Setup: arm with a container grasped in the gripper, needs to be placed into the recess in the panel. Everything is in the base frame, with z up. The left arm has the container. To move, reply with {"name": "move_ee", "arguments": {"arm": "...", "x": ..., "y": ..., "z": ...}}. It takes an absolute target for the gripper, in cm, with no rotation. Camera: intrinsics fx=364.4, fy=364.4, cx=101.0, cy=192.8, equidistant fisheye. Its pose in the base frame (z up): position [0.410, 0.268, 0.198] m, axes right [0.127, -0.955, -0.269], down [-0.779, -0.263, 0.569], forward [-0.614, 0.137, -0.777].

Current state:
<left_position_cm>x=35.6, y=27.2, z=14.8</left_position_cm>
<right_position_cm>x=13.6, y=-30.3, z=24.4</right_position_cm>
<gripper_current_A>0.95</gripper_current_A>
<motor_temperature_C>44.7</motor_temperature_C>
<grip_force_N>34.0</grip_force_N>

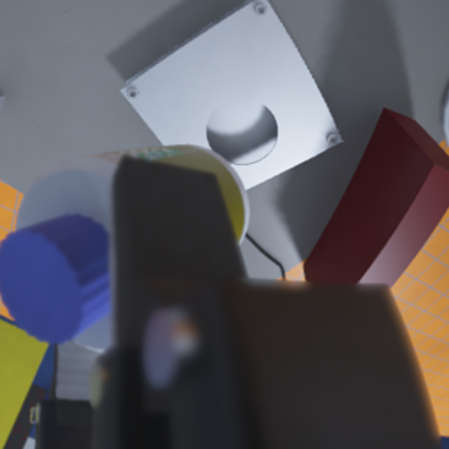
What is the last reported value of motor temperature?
44.7 C
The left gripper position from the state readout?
x=35.6, y=27.2, z=14.8
